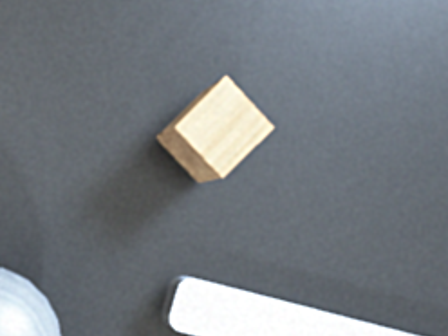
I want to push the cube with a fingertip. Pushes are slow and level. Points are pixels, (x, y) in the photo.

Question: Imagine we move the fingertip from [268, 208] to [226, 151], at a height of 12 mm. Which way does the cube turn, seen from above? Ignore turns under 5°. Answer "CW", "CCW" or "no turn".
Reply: no turn
